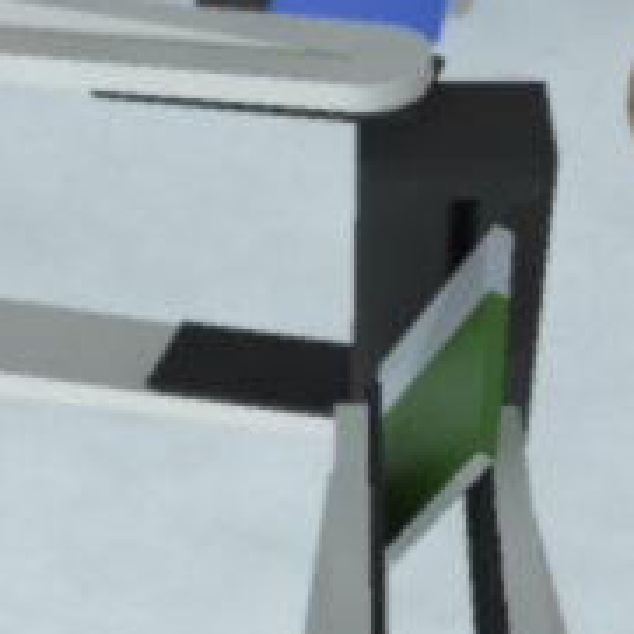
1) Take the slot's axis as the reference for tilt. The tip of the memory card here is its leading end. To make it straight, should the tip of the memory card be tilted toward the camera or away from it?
The tip should be tilted 2.8° away from the camera.
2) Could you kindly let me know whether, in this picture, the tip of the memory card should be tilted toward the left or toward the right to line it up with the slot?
The tip should be tilted toward the left.
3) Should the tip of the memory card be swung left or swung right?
It should be swung left.
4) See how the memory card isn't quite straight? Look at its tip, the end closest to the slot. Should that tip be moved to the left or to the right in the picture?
Left
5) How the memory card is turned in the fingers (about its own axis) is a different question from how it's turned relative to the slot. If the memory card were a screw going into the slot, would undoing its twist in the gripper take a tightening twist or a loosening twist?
It would take a loosening twist of 27.9 degrees.
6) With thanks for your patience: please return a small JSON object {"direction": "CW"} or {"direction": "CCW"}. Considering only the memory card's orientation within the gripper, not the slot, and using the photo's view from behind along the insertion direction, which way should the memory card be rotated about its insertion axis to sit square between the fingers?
{"direction": "CCW"}
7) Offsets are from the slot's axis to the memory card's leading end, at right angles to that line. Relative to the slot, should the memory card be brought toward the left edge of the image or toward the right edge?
It should be brought toward the right edge.
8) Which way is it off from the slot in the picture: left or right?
Left
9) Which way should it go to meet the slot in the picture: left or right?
Right
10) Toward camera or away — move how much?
0.8 mm away from the camera.
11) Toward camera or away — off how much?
0.8 mm toward the camera.
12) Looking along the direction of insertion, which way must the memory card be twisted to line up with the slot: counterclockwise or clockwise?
counterclockwise
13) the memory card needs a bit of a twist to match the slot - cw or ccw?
ccw
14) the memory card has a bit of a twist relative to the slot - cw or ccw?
cw
